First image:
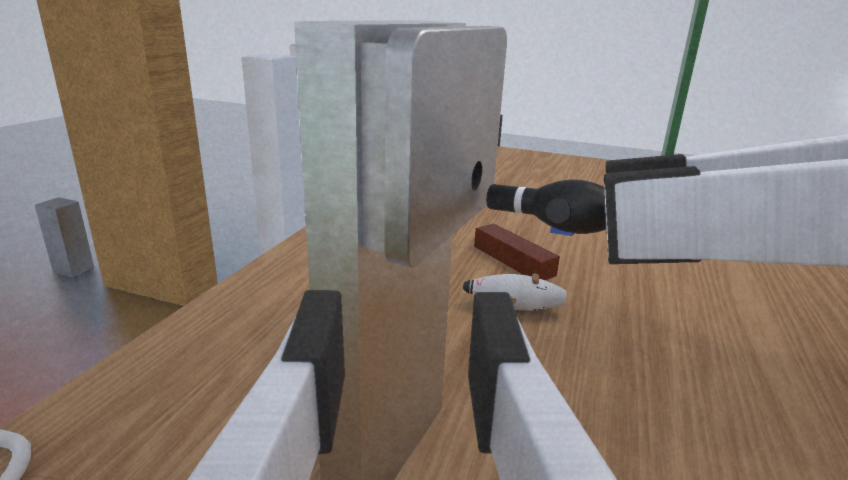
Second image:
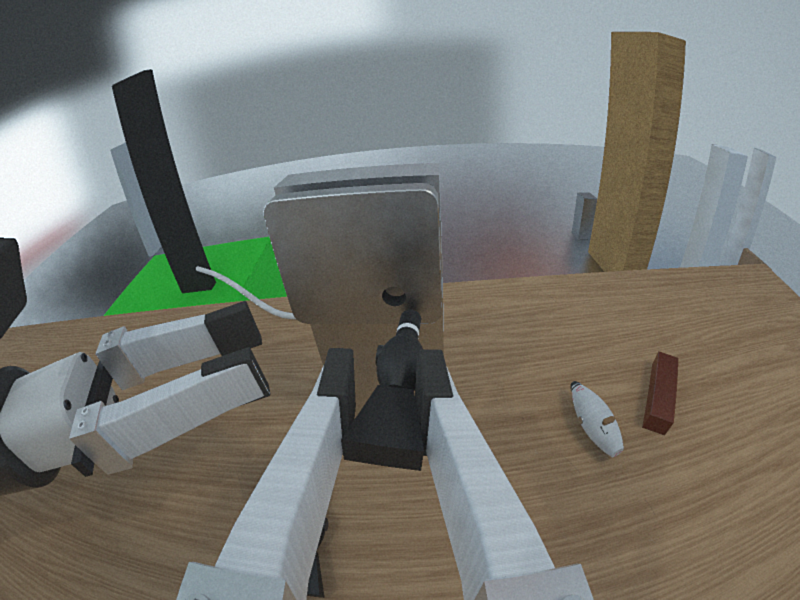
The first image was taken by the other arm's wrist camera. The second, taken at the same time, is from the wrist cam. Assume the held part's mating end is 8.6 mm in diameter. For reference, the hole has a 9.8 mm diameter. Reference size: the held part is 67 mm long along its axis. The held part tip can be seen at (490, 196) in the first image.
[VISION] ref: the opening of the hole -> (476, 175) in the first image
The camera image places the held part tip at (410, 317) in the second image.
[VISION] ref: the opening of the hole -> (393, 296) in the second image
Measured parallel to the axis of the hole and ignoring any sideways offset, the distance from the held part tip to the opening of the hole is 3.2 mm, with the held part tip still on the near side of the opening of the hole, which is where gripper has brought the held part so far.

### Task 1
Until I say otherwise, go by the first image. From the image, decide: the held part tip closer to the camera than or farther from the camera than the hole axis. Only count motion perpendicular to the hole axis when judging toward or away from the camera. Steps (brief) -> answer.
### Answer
The first image: tip at (490, 196), hole at (476, 175)
The second image: tip at (410, 317), hole at (393, 296)
Let g be the gap along the axis, d the offset away from the first image's camera, and s the offset downward in the first image
s ≈ 5.9 mm
In the first image it looks 5.9 mm out along the axis: 0.95 g + 0.32 d - 0.01 s = 5.9
In the second image it looks 8.4 mm across the axis (right is positive): 1.0 d - 0.09 s = 8.4
Solving: g = 3.3 mm, d = 8.9 mm
Final answer: farther
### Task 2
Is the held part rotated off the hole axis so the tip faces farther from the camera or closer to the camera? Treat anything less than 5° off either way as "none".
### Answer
none
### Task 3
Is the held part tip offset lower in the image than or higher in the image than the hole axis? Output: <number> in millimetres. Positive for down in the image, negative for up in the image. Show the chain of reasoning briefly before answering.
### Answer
Tip at (490, 196), hole at (476, 175)
Gap along the axis ≈ 3.2 mm
Pushed straight in, it lands at (482, 194)
Its miss has a component of 17.8 px down in the image
Scale that way ≈ 3.04 px/mm
Offset = 17.8 / 3.04 = 5.9 mm
Final answer: 5.9
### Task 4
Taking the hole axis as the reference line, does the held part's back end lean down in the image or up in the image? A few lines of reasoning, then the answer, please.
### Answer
Tip at (490, 196)
30 mm back along its center line: (580, 207)
If it were straight, that would be at (580, 213)
The difference has a component of 6.4 px up in the image
At about 3.2 px/mm, that's 6.4 / 3.2 = 2.0 mm
Its back end leans asin(2.0 / 30) = 4° that way, so its tip points down in the image
Final answer: up
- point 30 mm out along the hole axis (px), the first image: (570, 192)
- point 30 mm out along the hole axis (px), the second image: (384, 348)
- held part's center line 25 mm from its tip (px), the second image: (402, 357)
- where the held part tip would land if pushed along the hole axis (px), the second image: (411, 313)
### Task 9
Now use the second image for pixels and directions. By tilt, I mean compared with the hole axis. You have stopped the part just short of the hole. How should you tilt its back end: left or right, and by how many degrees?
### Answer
Right, 3°
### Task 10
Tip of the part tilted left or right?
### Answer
Right
